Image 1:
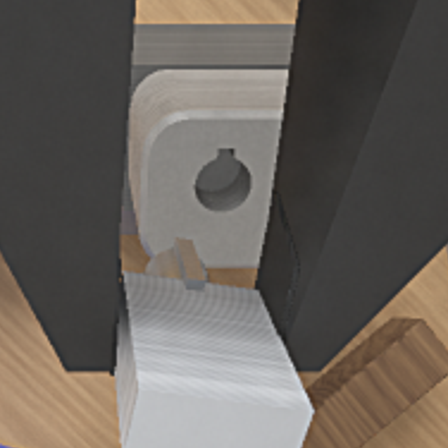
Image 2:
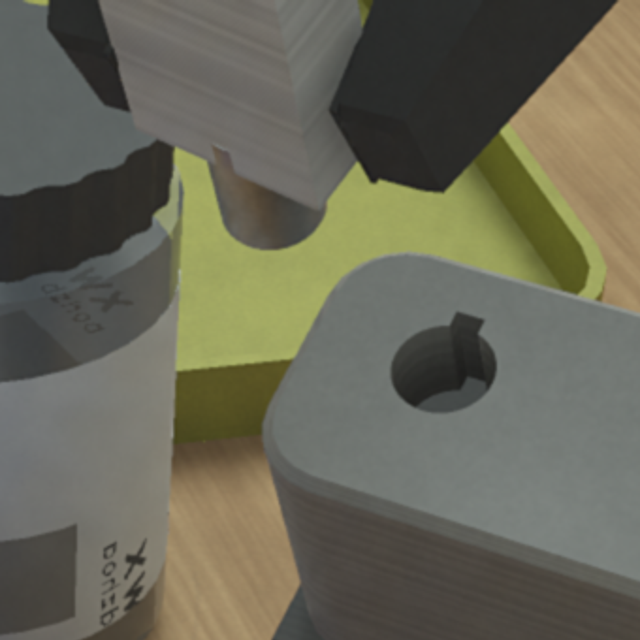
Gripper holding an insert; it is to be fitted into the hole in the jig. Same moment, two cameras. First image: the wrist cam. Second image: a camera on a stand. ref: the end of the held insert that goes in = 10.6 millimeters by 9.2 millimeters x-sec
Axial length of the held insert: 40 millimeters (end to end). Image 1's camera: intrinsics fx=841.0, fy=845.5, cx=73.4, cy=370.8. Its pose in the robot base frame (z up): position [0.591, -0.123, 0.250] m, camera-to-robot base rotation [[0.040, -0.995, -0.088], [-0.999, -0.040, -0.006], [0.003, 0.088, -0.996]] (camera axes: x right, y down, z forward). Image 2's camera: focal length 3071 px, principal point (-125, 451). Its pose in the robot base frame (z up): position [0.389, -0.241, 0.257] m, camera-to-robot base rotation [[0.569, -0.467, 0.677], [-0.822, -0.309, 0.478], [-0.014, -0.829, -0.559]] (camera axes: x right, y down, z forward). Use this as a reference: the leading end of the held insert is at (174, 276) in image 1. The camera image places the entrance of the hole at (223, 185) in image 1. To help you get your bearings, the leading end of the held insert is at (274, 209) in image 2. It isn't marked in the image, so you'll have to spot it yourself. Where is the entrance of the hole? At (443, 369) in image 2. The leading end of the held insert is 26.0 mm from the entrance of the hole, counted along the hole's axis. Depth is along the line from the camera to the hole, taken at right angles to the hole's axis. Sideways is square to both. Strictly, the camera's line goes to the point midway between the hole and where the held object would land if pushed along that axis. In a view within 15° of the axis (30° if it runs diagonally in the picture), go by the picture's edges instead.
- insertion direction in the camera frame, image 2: [0.25, 0.53, 0.81]
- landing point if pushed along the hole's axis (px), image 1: (158, 212)
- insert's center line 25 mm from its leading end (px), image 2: (231, 20)
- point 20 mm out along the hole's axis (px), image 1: (244, 229)
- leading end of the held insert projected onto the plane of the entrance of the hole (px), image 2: (315, 377)
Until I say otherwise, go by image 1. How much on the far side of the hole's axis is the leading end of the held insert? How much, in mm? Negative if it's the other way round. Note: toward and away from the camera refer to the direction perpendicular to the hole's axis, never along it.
0
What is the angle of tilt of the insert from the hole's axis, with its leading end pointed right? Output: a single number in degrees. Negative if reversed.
0
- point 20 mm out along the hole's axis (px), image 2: (420, 239)
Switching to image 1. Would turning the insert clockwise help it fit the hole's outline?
No.
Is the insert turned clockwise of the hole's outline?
Yes.
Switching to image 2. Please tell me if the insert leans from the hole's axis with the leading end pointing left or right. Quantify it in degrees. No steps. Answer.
0 deg
